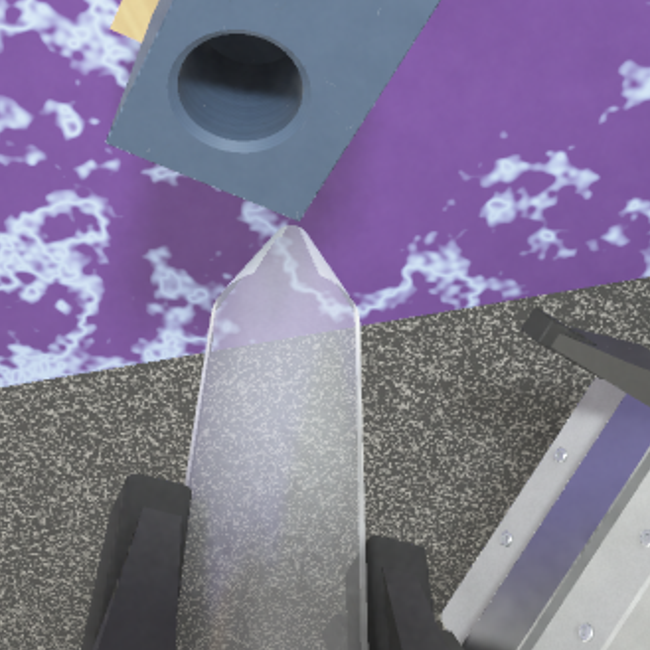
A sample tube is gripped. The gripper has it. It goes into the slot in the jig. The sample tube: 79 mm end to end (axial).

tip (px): (291, 238)
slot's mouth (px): (239, 93)
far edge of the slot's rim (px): (234, 145)
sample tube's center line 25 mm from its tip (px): (284, 342)
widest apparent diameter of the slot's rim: 127 px
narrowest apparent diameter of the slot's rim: 107 px
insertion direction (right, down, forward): [-0.01, -0.55, 0.84]
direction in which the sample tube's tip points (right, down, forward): [-0.01, -0.55, 0.84]
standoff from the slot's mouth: 0.0402 m
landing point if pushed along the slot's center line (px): (299, 115)
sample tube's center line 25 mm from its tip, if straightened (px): (284, 342)
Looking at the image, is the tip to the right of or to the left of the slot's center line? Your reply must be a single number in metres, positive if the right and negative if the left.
+0.0129
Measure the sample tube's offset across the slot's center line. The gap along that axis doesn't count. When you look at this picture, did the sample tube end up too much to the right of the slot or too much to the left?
right
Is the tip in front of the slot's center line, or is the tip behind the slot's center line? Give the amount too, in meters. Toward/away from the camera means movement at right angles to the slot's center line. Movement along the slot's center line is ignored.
behind, 0.0036 m
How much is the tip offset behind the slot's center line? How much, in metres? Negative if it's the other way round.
+0.0036
